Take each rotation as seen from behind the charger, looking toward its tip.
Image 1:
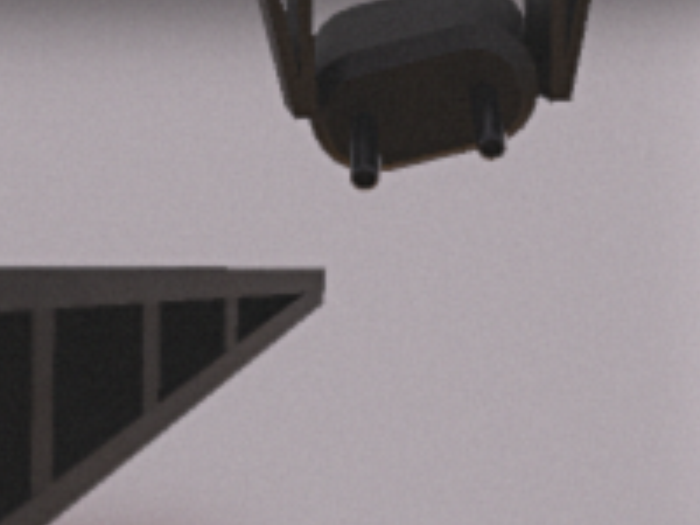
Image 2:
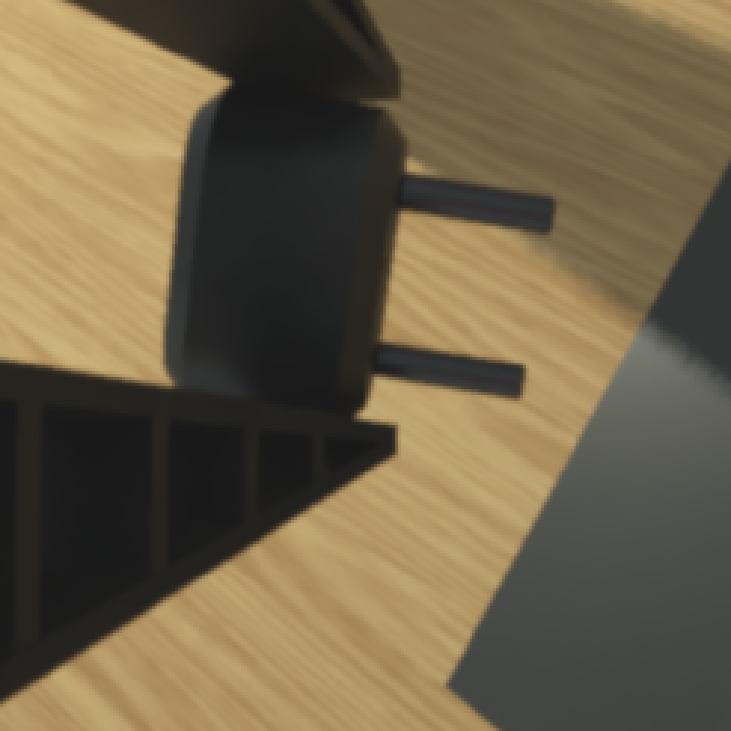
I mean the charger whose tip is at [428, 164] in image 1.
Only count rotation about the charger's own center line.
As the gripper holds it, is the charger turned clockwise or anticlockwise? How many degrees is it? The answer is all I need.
16° clockwise
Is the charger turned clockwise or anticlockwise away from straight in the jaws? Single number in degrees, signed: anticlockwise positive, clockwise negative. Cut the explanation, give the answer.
-16
